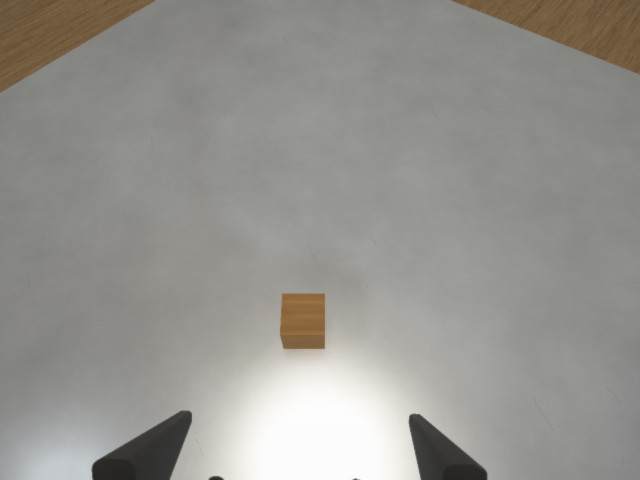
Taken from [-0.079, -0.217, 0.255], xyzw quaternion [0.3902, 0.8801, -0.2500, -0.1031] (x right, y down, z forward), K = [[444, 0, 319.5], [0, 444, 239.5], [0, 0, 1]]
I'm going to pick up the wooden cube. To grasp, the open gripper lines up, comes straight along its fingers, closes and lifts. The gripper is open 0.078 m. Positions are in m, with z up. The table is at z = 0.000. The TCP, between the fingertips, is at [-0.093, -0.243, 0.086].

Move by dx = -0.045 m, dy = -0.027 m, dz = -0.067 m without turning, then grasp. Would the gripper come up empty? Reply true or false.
true

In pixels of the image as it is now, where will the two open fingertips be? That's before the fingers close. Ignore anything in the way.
[256, 339] and [398, 341]

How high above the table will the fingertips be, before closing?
0.018 m

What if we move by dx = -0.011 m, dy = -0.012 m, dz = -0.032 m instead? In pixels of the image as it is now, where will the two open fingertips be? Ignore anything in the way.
[212, 391] and [389, 394]

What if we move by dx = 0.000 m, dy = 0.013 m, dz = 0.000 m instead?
[216, 444] and [440, 447]
